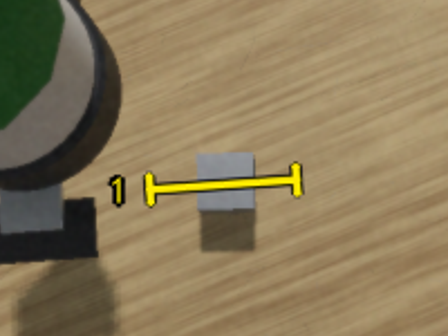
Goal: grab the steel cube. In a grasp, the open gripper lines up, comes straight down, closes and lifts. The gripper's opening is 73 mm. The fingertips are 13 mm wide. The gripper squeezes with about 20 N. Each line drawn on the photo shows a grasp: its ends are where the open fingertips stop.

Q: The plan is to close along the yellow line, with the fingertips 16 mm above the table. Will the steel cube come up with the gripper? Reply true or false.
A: true
